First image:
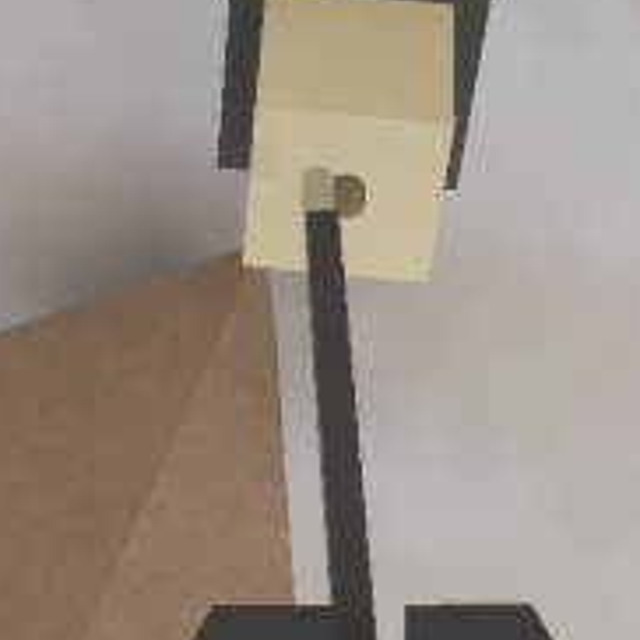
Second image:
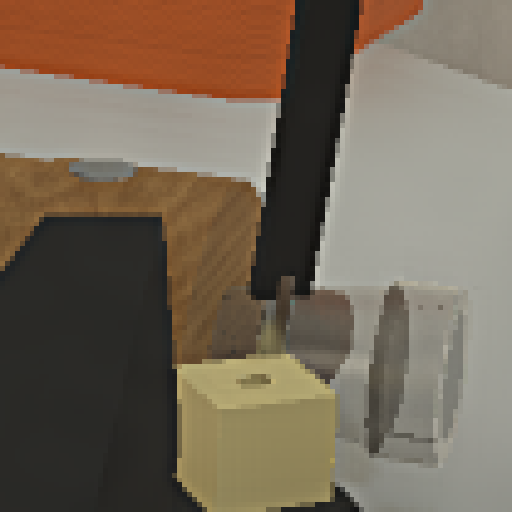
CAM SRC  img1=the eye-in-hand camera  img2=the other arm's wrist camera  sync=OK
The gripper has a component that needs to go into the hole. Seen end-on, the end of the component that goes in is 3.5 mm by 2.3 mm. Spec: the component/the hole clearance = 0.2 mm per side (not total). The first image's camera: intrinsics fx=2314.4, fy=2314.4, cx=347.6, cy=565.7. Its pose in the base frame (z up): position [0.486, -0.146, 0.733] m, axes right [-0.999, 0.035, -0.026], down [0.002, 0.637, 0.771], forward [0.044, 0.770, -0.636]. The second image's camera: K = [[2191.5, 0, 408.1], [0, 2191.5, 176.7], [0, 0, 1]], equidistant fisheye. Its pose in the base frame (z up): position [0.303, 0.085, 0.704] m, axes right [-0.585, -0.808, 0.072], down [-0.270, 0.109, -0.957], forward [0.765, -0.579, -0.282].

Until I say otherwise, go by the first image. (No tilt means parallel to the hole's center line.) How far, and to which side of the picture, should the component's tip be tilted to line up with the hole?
5° to the right

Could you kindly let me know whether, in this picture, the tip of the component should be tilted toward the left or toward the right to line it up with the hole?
The tip should be tilted toward the right.

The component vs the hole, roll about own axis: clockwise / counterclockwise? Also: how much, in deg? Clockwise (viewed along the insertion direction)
6° counterclockwise

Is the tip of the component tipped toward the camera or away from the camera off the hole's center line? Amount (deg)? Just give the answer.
4° away

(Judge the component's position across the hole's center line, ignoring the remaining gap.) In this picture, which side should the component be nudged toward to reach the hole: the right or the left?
It should be nudged toward the right.

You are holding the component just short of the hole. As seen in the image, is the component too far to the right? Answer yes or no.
No

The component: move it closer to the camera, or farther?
Farther

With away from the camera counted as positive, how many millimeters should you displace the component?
3 mm

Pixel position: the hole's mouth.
(345,197)

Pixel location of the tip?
(317,186)

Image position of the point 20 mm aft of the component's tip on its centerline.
(333,386)

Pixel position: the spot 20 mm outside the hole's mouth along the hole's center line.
(336,409)

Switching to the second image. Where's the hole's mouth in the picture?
(254,380)

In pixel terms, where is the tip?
(269,353)

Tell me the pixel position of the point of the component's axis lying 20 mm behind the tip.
(297,187)

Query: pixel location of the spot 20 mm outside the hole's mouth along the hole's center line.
(263,209)

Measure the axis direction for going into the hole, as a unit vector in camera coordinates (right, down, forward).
[-0.07, 0.96, 0.28]

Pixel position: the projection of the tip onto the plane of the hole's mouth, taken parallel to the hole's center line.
(268,371)

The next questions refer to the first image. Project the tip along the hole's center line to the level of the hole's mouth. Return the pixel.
(318,164)
